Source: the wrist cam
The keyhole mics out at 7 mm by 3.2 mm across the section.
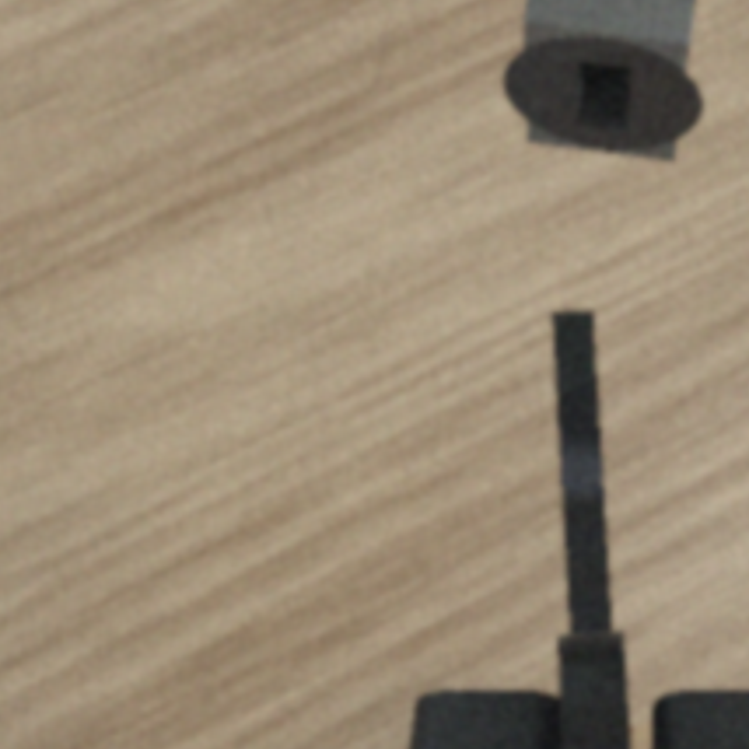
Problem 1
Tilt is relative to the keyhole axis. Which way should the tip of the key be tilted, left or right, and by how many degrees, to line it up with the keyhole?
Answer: Right, 11 degrees
